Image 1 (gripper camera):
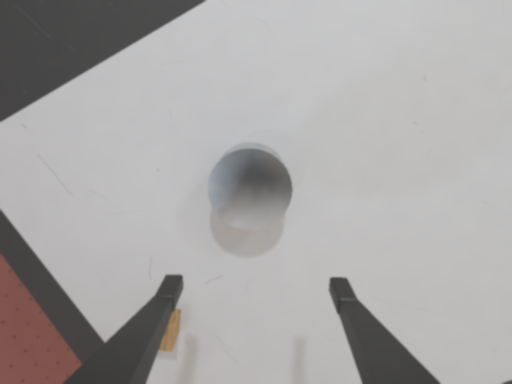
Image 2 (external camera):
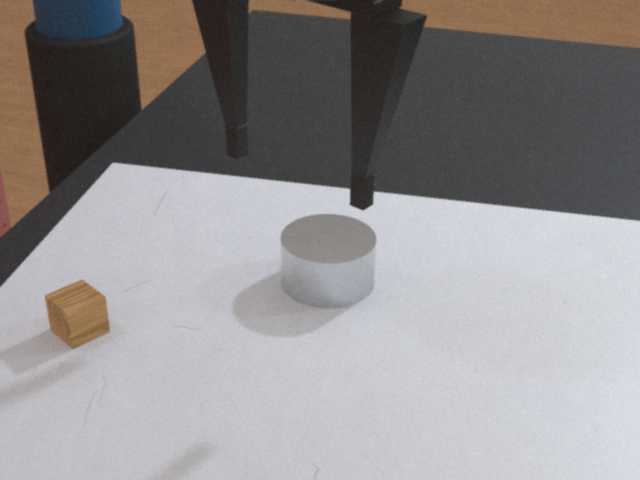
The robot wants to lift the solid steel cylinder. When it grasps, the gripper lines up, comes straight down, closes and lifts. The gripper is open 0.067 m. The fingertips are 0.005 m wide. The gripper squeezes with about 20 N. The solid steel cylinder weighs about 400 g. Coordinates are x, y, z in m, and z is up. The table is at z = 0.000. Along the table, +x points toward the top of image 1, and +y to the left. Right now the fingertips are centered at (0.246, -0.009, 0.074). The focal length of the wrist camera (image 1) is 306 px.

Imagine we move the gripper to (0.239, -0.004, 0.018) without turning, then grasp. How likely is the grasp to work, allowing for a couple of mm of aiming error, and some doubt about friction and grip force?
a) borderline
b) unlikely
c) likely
b

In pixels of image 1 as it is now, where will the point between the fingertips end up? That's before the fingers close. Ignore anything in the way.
(249, 242)

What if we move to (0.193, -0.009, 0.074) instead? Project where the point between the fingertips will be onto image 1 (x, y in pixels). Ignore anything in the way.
(256, 372)

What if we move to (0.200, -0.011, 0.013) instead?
(259, 290)

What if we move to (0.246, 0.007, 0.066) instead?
(224, 272)

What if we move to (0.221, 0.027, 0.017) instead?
(202, 266)
